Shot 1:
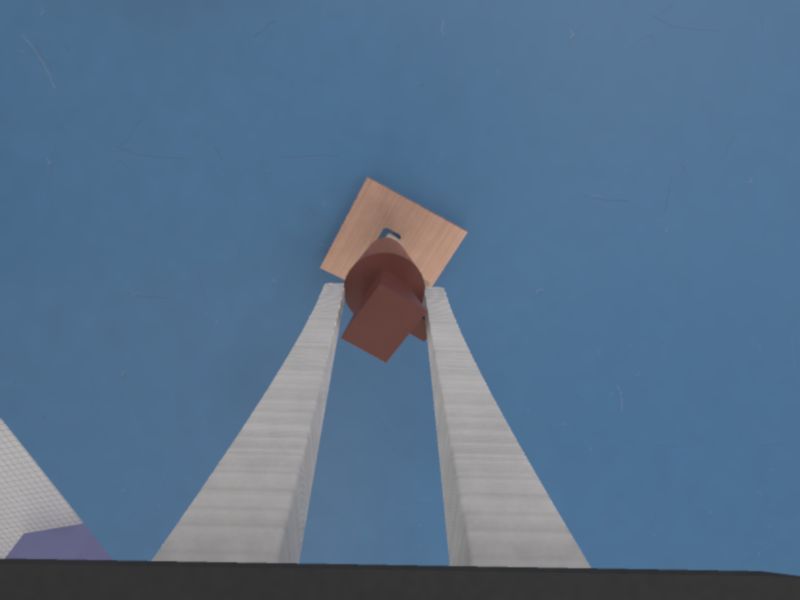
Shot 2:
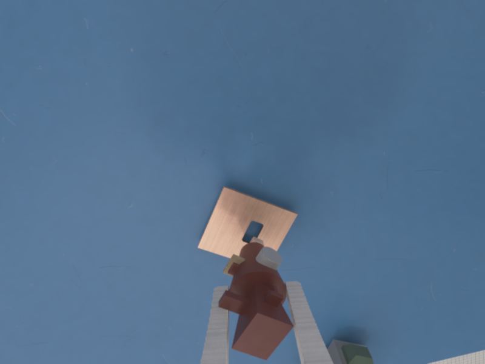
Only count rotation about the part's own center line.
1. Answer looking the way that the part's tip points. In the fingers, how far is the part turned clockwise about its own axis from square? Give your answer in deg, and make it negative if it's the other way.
31.4
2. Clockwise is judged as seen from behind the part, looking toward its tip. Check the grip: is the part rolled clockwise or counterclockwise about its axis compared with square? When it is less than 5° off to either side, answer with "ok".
Clockwise
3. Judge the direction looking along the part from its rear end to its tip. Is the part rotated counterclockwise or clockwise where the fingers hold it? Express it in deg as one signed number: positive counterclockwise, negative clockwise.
-31.4
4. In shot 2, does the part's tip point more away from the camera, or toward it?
Away
